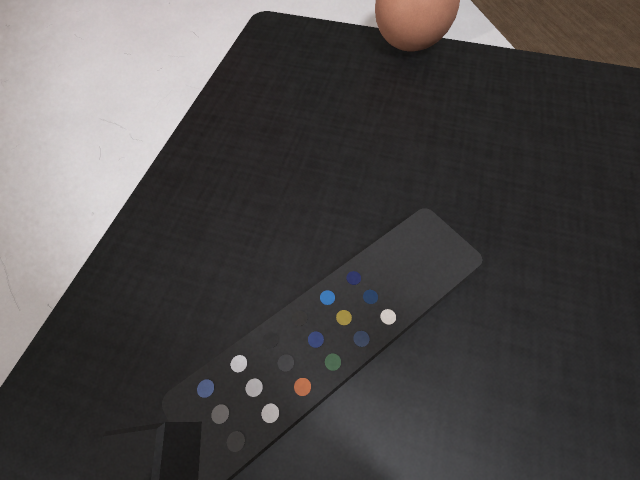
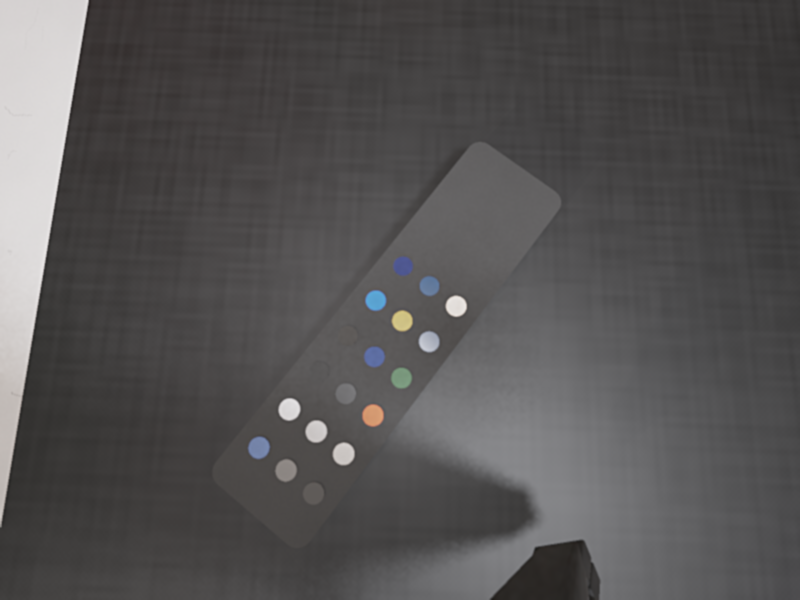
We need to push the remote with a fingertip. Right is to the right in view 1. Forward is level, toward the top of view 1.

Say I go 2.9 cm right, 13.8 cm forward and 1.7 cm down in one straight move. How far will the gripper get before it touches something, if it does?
About 8.7 cm
